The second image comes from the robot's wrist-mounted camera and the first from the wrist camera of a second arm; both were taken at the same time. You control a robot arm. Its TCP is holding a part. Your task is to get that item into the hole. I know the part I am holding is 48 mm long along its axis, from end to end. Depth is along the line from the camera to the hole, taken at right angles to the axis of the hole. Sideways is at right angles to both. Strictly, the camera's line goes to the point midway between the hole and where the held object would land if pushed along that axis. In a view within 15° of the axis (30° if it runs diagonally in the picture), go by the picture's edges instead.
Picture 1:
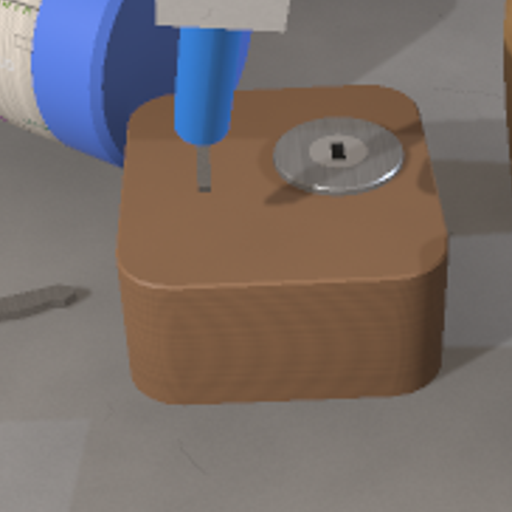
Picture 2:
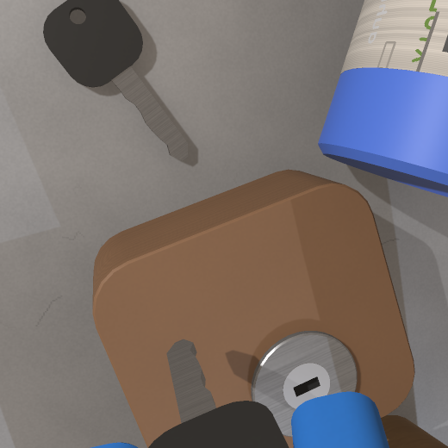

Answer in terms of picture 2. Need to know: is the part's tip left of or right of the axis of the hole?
left
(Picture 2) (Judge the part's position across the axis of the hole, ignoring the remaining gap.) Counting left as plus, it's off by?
19.5 mm
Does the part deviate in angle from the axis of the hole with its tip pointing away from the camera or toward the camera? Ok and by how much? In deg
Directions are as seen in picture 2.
toward, 1 degree
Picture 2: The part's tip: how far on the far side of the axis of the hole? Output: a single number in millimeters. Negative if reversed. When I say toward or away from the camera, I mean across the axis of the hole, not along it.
-31.0
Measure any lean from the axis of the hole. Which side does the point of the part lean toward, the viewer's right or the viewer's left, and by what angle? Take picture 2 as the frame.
The viewer's right, 2°
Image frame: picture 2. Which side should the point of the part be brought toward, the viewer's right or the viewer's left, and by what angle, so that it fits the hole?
The viewer's left, 2°
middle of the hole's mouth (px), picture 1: (338, 151)
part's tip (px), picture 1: (204, 189)
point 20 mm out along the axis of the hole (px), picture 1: (338, 68)
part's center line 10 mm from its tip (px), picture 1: (203, 147)
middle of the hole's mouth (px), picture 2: (306, 386)
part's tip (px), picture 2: (181, 345)
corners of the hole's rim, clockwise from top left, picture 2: (293, 387), (317, 376), (320, 385), (296, 396)
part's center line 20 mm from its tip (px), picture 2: (195, 398)
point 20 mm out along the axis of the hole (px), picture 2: (342, 433)
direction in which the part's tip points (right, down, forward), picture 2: [-0.22, -0.20, 0.95]
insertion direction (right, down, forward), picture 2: [-0.24, -0.16, 0.96]
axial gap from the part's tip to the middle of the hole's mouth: 8.9 mm
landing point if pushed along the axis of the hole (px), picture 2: (175, 328)
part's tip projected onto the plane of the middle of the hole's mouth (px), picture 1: (207, 226)
